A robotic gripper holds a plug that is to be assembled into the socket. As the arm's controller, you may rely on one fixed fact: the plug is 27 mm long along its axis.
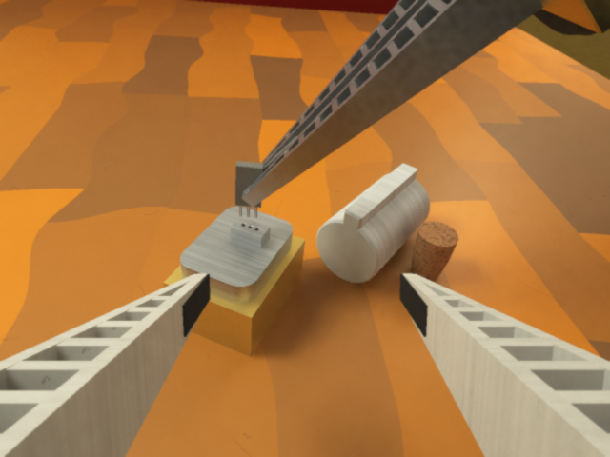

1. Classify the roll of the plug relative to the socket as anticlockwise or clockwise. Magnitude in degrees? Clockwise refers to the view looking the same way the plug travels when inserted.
Anticlockwise, 22°
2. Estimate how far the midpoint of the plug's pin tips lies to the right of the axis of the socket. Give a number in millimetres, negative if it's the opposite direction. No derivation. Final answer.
-1.0
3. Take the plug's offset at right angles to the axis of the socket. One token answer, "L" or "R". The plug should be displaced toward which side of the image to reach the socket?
R
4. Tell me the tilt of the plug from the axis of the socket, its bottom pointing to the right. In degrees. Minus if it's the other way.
-1
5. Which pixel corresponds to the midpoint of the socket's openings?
(250, 227)
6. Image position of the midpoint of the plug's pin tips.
(248, 216)
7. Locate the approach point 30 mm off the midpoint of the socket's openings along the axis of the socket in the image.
(251, 171)
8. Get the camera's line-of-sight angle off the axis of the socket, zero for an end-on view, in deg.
51°
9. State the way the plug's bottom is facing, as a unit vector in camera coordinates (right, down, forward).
[-0.11, 0.80, 0.59]
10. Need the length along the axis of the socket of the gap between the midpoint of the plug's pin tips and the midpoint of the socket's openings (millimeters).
4.0 mm
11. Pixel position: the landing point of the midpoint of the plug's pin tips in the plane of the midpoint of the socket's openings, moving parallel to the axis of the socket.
(248, 223)
